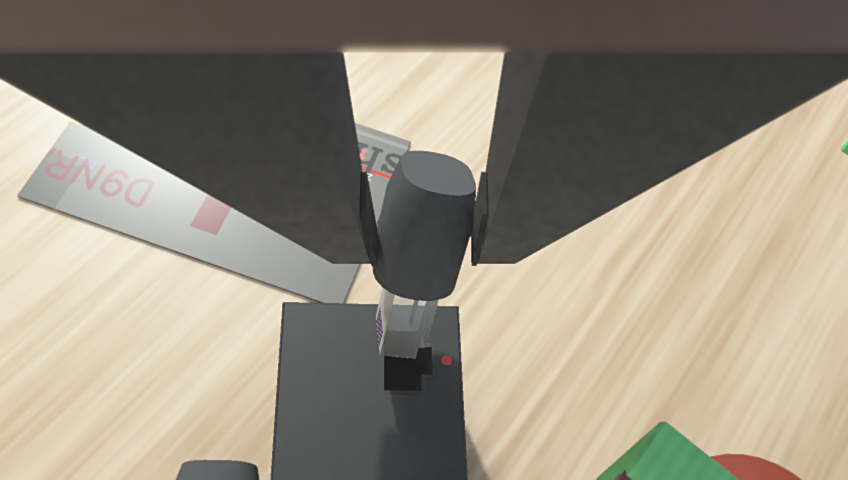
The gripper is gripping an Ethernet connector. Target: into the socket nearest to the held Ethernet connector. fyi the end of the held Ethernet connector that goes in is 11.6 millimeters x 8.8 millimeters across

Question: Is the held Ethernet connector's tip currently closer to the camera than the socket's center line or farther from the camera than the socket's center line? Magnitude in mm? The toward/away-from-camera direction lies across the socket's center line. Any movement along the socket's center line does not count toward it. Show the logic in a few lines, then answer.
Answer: Tip at [394, 337], socket at [402, 360]
Gap along the axis ≈ 6.2 mm
Pushed straight in, it lands at [392, 349]
Its miss has a component of 8.0 px farther from the camera
Scale that way ≈ 4.86 px/mm
Offset = 8.0 / 4.86 = 1.6 mm
Final answer: 1.6 mm farther
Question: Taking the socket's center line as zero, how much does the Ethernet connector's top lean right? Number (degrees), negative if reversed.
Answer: 1
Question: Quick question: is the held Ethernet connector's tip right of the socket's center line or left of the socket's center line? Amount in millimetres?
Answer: 2.4 mm left
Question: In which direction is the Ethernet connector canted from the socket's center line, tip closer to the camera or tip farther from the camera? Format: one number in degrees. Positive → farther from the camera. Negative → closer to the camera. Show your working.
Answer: If it were straight, the Ethernet connector would be seen about 23° from end-on
It's seen about 53° from end-on
Its top leans 53 - 23 = 30° farther from the camera, so its tip points closer to the camera
Final answer: -30
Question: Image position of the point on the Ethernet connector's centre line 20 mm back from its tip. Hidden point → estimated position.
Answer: [418, 248]
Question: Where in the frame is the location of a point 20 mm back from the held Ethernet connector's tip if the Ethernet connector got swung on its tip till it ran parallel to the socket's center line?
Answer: [404, 291]
